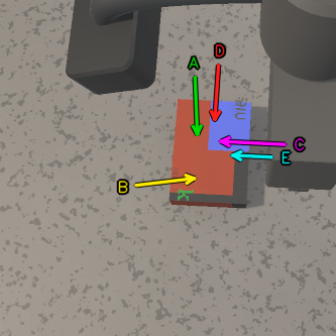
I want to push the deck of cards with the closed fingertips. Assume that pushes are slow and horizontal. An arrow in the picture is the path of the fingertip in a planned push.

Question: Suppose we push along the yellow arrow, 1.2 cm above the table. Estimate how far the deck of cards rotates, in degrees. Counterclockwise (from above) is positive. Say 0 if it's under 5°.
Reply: 12

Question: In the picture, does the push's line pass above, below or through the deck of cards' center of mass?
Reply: Below it

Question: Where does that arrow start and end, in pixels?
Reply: From (136, 185) to (194, 178)
